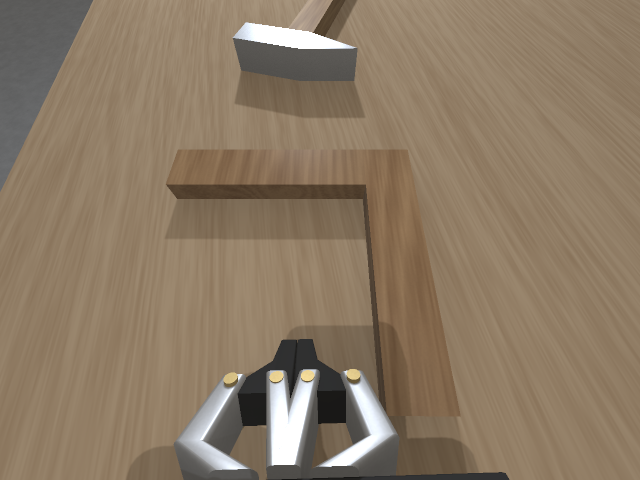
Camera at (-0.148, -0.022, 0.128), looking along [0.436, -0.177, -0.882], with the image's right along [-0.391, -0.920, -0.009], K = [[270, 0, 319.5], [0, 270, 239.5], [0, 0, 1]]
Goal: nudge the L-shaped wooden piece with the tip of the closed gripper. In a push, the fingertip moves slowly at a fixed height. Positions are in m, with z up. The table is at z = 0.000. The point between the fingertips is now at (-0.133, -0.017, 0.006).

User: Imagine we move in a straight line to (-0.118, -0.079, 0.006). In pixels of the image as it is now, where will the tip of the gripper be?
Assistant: (406, 268)

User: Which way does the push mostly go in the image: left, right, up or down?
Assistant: right

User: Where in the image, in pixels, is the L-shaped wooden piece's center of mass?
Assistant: (333, 215)

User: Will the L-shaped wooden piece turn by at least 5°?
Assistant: Yes.

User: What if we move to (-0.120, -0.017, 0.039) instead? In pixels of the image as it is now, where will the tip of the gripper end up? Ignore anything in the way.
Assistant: (275, 303)

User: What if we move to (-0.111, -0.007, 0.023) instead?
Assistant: (249, 303)
